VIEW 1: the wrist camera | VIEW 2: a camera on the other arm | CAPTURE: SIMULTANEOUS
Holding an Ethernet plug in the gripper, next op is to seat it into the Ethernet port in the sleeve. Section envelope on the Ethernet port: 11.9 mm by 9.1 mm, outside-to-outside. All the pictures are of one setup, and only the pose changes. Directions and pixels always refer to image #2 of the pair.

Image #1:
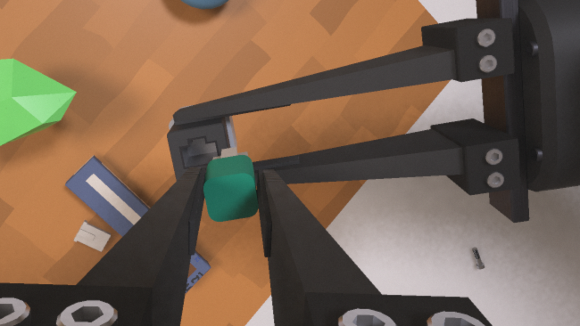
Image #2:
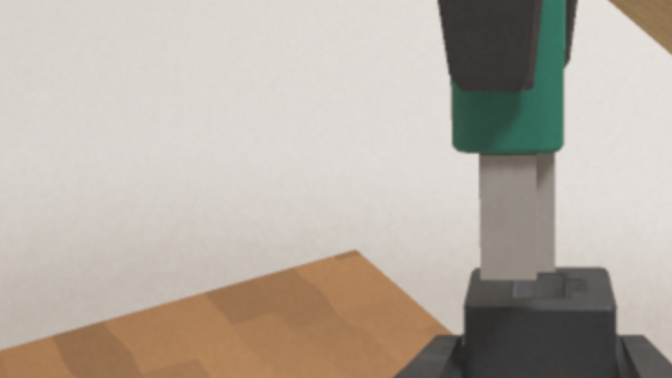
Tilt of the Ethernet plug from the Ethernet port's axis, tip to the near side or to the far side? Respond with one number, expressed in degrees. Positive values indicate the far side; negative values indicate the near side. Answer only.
0

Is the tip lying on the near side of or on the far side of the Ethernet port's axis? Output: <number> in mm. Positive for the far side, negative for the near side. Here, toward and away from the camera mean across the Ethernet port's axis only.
-11
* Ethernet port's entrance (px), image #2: (540, 285)

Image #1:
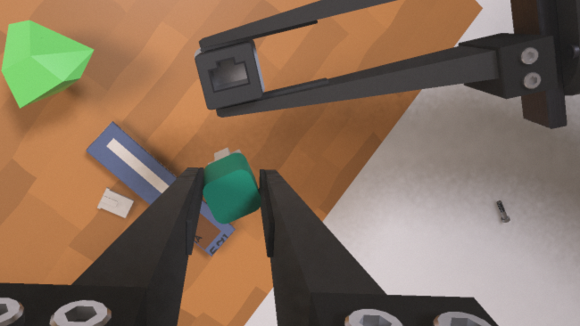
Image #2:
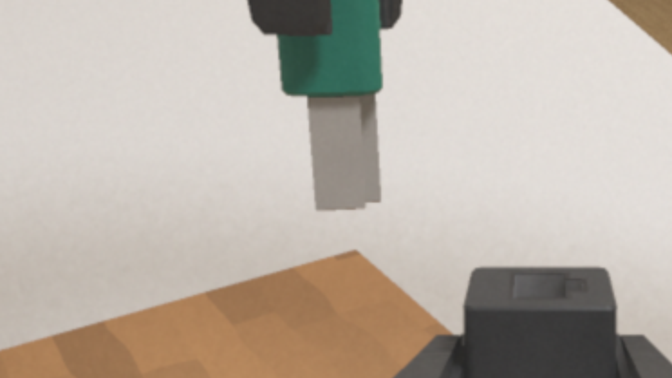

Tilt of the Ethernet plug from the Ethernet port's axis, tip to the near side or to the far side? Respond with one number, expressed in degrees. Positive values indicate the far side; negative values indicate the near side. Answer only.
3

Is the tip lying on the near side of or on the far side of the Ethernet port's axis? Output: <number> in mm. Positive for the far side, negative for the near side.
10
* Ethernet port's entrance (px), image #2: (540, 285)
